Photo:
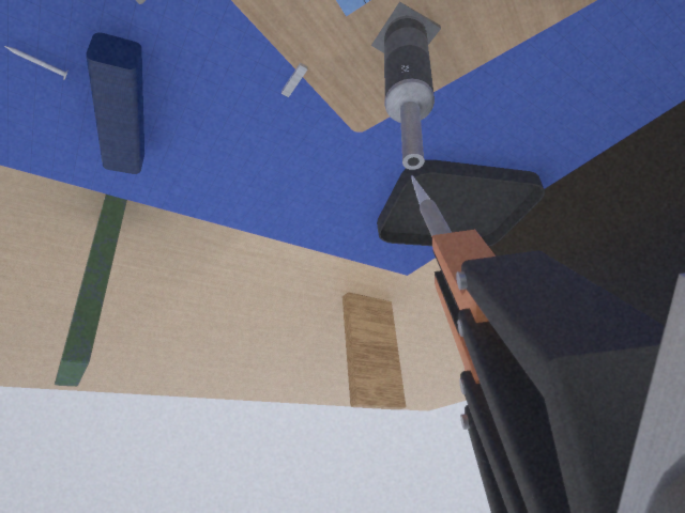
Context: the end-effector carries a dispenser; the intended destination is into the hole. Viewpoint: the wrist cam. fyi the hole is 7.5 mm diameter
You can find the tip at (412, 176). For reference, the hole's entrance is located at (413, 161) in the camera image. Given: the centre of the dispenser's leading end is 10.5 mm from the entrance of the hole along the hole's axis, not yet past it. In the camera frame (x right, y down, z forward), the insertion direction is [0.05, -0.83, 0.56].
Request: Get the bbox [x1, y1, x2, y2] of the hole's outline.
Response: [407, 157, 419, 166]

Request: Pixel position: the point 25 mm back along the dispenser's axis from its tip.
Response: (418, 189)

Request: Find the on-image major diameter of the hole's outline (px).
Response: 12

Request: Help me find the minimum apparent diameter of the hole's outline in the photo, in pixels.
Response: 9

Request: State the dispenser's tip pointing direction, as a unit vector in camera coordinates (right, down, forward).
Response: [-0.01, -0.47, 0.88]

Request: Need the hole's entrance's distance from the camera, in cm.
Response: 27.7 cm

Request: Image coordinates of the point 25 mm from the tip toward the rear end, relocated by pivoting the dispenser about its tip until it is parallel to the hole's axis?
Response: (413, 207)

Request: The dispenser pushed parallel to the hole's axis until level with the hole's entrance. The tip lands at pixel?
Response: (411, 164)

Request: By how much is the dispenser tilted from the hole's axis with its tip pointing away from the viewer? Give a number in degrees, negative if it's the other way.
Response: 27

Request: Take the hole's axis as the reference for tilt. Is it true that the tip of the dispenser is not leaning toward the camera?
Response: Yes

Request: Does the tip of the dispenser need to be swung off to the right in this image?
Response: Yes.

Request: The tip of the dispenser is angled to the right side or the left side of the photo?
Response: It is angled to the left side.

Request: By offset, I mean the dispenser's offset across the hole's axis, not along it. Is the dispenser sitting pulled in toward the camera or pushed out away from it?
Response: Pushed out away from the camera, 2 mm.
